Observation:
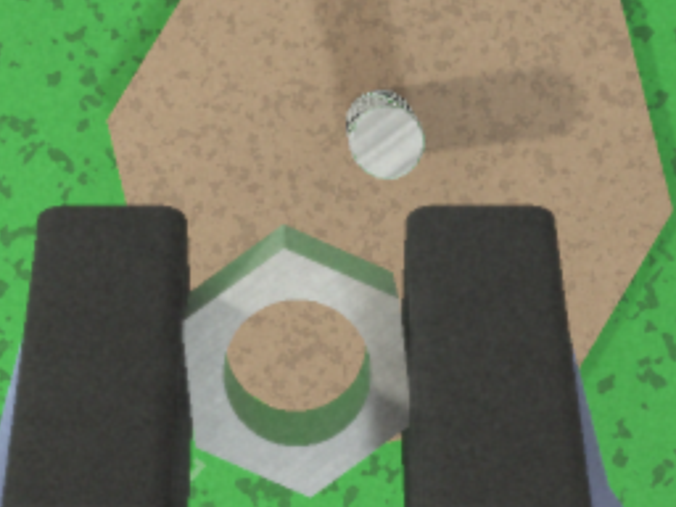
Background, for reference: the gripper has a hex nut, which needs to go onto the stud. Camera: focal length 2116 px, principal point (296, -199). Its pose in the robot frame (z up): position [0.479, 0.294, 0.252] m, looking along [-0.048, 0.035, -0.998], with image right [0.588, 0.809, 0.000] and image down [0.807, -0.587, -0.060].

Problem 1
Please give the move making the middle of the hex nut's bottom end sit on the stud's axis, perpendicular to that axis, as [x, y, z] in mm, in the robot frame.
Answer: [2.9, 9.6, 0.0]
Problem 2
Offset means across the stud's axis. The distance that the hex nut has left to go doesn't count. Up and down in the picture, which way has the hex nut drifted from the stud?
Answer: Down
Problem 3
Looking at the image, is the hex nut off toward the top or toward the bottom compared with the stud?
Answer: It's off toward the bottom of the image.
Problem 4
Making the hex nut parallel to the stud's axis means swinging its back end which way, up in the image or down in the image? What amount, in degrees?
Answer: 5° up
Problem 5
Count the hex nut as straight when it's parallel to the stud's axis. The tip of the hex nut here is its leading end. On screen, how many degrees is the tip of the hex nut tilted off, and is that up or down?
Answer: 5°, up
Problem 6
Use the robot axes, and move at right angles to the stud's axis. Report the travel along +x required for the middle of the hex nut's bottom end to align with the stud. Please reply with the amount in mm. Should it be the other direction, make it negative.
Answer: 2.9
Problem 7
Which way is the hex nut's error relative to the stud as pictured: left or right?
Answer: Left
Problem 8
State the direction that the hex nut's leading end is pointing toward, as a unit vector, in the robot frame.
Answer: [-0.07, 0.04, -1.00]
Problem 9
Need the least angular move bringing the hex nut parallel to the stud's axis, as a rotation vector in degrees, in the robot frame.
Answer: [-2, -4, 0]
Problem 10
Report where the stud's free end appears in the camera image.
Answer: (387, 142)
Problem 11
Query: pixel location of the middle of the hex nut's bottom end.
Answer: (295, 341)
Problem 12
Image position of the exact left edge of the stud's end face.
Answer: (350, 142)
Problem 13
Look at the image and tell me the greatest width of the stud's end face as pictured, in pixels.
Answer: 74
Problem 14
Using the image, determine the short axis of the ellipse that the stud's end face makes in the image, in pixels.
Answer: 73
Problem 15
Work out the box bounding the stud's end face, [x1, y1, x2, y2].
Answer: [350, 105, 424, 179]
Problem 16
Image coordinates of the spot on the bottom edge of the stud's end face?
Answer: (387, 179)
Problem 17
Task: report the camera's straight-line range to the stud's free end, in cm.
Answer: 22.3 cm
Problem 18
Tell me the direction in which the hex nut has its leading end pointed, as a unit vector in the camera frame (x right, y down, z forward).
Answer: [-0.01, -0.02, 1.00]
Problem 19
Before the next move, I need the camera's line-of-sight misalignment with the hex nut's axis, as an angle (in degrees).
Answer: 16
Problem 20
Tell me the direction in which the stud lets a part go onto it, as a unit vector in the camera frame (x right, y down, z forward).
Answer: [0.00, 0.06, 1.00]
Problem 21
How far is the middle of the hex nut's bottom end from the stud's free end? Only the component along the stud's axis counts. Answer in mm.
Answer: Unclear when looking along the axis: about 70 to 93 mm. A side view would settle it.
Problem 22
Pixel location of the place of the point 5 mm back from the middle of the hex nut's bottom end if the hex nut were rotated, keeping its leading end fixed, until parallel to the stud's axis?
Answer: (295, 357)
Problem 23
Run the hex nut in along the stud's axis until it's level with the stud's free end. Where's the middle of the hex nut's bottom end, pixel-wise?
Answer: (296, 174)
